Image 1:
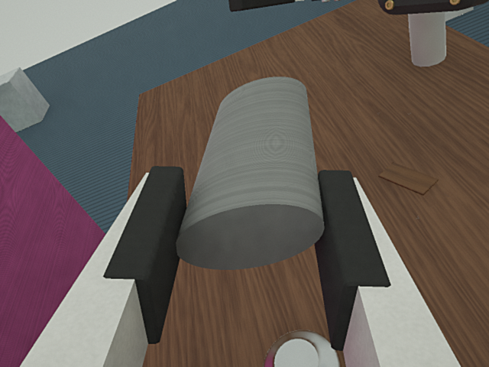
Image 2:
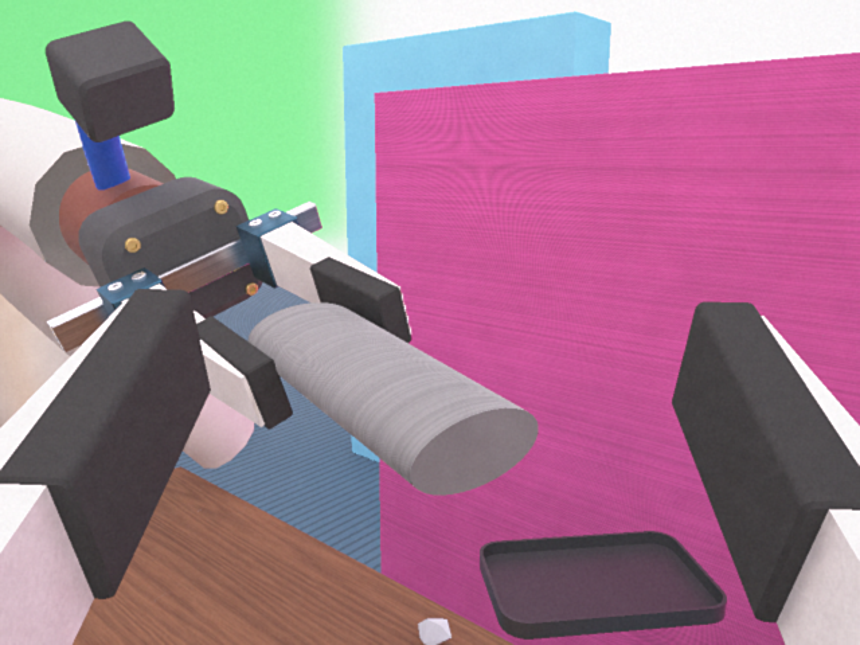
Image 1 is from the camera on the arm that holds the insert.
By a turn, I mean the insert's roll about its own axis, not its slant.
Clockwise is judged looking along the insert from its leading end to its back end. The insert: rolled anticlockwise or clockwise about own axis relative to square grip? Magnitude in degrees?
clockwise, 20.0 deg

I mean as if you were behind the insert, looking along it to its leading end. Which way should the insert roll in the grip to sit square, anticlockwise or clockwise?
clockwise

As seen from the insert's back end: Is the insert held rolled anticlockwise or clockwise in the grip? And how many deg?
anticlockwise, 20.0 deg
